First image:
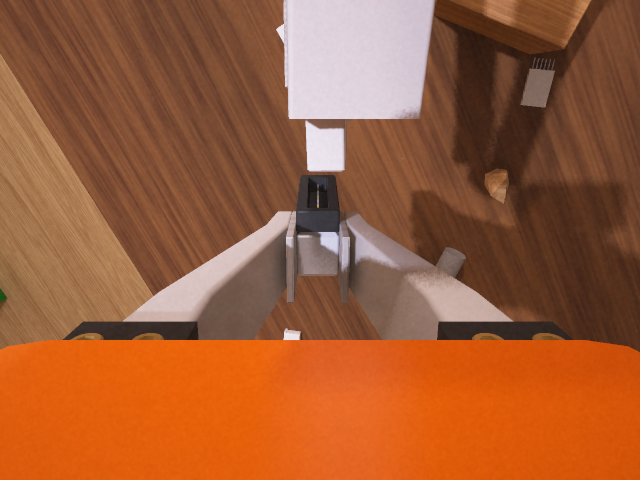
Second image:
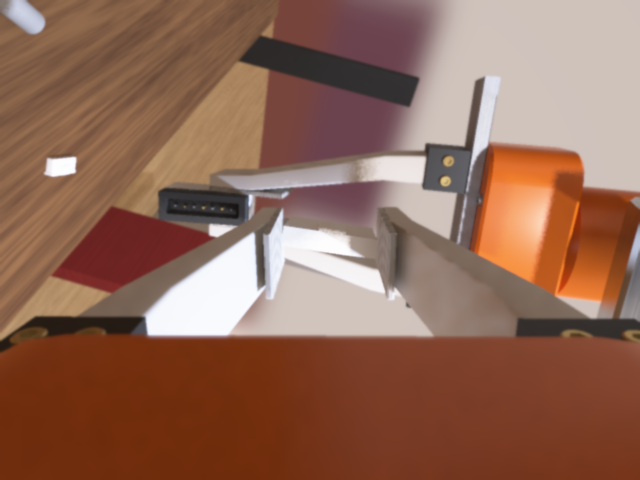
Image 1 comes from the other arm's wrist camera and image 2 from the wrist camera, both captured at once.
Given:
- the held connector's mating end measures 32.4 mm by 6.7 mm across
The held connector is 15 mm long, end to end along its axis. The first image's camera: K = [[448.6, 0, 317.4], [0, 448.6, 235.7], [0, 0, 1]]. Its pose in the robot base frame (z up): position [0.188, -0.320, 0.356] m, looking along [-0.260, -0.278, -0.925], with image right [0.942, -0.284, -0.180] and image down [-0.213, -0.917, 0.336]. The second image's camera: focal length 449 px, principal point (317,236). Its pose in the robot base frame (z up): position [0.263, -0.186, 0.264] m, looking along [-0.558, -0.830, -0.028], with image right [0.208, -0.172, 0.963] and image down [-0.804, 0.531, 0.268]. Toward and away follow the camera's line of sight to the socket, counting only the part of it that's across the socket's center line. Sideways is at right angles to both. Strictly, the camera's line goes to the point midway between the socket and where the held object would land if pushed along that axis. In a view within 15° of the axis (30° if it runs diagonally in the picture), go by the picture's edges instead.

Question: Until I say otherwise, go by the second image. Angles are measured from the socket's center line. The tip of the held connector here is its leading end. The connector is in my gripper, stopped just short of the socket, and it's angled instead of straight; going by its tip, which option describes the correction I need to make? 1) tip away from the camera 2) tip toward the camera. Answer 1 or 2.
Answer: 1
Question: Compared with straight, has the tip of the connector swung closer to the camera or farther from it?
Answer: closer
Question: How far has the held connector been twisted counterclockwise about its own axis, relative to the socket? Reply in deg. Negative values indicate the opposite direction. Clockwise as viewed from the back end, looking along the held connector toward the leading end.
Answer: -4
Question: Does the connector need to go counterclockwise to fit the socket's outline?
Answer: Yes
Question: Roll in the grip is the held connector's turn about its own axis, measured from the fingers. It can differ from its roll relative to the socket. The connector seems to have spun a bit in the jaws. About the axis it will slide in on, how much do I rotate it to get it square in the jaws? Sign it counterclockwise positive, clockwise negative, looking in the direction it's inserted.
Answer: 9°
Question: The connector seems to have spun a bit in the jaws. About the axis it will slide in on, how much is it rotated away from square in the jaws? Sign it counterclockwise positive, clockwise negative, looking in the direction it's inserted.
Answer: -9°
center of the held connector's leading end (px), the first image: (330,149)
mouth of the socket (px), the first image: (317,191)
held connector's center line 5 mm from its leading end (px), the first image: (330,125)
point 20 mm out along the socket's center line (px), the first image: (317,133)
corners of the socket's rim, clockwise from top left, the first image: (308,177), (327,177), (329,207), (306,207)
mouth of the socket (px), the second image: (202,208)
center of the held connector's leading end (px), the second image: (330,230)
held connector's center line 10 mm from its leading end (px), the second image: (330,238)
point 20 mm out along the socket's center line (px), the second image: (188,219)
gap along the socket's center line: 28.5 mm
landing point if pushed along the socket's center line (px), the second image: (330,212)
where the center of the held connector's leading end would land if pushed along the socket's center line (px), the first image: (329,269)
